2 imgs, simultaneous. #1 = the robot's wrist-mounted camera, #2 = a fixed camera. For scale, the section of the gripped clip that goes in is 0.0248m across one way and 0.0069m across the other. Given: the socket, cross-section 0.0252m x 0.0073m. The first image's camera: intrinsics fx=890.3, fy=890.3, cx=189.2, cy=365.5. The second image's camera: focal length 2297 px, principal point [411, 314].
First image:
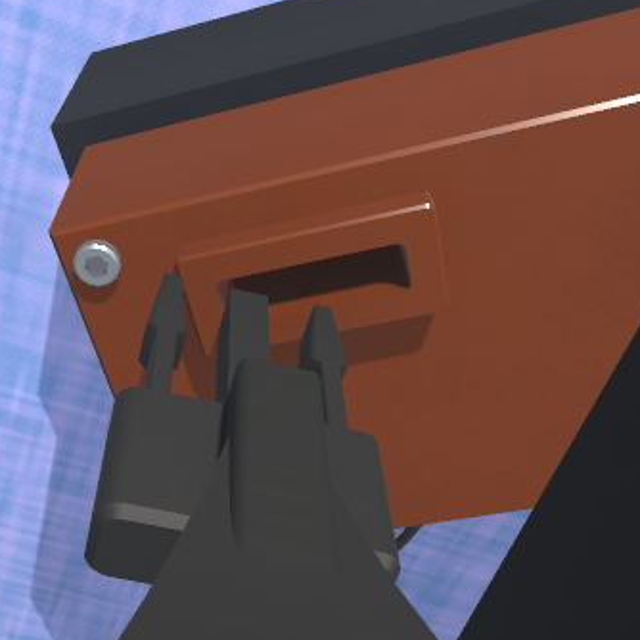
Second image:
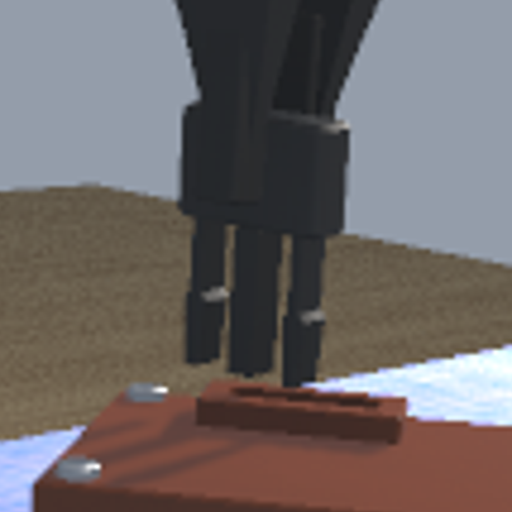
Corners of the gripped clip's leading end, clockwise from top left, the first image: [164, 272], [332, 308], [316, 349], [154, 315]
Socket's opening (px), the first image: [312, 286]
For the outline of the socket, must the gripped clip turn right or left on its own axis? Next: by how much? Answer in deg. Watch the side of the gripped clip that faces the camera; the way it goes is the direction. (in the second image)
28° right
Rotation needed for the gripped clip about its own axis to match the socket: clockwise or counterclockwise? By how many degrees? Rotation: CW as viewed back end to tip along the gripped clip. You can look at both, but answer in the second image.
28° counterclockwise
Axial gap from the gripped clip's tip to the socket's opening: 3.3 mm
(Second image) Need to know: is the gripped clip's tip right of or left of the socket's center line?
Left
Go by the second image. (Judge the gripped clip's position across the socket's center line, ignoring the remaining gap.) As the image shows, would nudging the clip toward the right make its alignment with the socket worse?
No
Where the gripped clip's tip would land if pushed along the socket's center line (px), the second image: [248, 391]
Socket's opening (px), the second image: [304, 397]
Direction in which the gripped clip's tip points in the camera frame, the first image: [0.05, -0.59, 0.80]
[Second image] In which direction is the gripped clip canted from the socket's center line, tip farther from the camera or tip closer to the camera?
Farther
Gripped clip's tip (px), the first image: [242, 311]
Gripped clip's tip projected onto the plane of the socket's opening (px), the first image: [243, 299]
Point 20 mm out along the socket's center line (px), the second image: [313, 279]
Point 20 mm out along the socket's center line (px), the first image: [321, 372]
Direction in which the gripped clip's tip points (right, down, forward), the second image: [-0.08, 0.97, 0.22]
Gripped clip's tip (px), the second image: [250, 372]
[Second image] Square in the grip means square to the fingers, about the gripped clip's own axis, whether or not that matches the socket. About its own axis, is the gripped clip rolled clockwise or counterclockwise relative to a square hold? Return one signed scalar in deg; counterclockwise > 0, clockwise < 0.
0
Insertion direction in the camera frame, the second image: [-0.08, 0.98, 0.18]
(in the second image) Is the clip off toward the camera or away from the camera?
away from the camera
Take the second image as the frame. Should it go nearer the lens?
Yes
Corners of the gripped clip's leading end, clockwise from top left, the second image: [184, 363], [208, 356], [316, 382], [293, 389]
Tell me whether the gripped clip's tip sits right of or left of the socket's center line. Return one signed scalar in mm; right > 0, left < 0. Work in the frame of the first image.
-9.3
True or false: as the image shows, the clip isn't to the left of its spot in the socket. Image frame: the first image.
False
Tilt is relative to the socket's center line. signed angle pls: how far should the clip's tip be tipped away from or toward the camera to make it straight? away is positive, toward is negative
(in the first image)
+2°
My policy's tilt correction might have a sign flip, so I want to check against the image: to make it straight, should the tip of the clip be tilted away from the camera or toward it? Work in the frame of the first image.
The tip should be tilted away from the camera.
